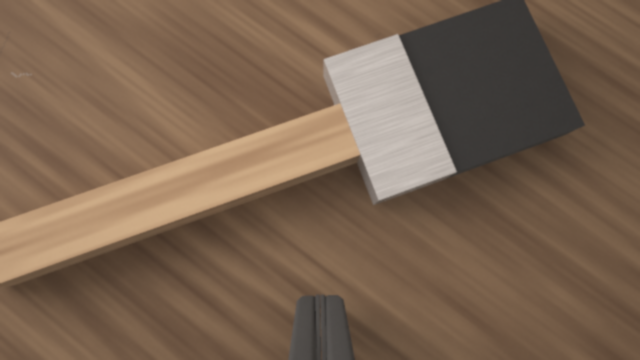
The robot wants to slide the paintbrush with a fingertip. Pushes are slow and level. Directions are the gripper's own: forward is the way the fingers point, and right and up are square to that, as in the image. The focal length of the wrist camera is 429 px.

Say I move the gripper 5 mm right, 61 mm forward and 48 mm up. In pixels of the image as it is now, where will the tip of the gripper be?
[330, 66]

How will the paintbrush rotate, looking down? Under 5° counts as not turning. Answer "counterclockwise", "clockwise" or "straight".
clockwise

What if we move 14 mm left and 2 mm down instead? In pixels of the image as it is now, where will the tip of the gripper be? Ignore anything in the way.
[274, 304]
